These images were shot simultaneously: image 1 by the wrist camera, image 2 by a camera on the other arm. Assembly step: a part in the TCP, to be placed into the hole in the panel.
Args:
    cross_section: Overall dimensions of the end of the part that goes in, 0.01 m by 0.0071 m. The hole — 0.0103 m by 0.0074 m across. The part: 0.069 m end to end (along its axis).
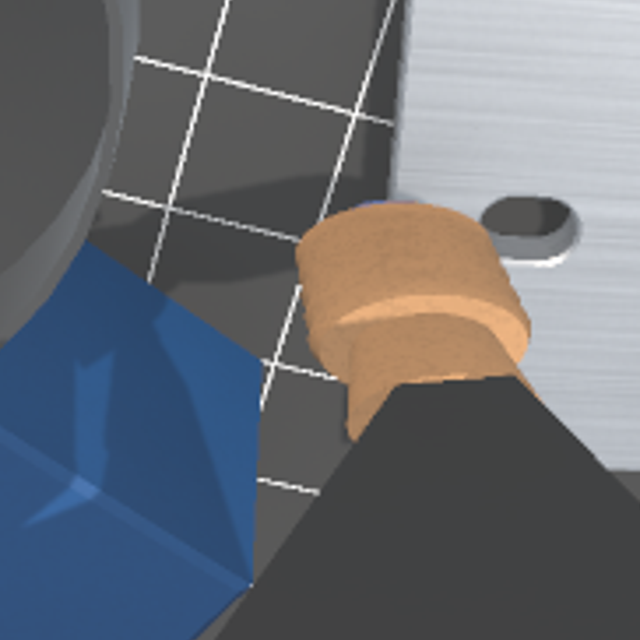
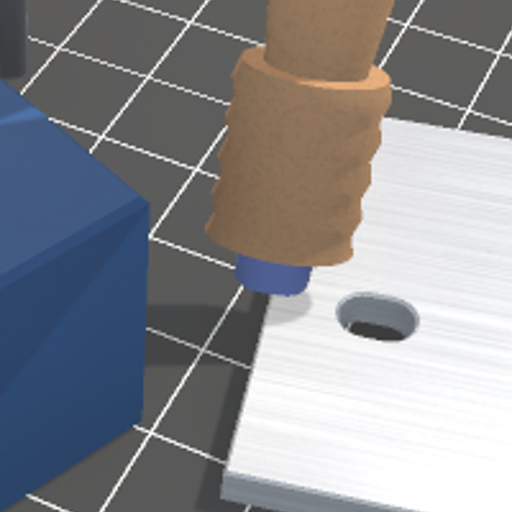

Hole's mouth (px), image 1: x=528, y=231
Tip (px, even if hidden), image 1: x=388, y=232
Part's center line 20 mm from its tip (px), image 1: x=409, y=300
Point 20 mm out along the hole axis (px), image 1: x=549, y=333
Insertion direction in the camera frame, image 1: [-0.05, -0.53, 0.85]
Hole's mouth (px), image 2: x=377, y=316
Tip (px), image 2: x=270, y=278
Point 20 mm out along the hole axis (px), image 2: x=400, y=206
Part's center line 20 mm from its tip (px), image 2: x=298, y=149
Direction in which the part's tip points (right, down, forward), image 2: [-0.10, 0.76, 0.65]
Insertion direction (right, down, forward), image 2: [-0.01, 0.64, 0.77]
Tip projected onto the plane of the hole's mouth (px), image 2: x=268, y=293
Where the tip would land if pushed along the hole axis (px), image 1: x=387, y=219
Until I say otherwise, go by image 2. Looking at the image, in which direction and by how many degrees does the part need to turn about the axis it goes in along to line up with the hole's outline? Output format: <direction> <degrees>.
clockwise 5
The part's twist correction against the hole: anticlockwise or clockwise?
The twist correction is clockwise.
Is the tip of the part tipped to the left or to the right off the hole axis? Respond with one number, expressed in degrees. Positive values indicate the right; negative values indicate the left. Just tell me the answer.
-3
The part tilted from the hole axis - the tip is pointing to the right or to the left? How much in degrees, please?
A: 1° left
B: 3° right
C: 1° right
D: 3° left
D
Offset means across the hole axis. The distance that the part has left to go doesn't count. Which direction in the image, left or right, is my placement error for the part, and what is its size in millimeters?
Left, 14.6 mm
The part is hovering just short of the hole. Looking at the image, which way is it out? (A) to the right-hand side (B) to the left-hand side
B
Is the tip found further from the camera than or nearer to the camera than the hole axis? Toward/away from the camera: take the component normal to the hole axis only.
Further
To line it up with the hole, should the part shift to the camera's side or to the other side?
the camera's side
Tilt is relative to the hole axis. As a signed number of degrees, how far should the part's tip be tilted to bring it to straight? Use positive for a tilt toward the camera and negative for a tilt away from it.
-11°
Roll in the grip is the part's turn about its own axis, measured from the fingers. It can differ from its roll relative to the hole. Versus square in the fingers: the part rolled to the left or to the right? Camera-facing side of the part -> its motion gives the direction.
Left
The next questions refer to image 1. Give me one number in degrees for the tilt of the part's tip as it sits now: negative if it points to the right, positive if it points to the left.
+5°
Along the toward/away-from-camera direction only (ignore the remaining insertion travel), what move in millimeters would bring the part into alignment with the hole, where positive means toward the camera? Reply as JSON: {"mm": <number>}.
{"mm": -3.6}
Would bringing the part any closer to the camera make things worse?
Yes
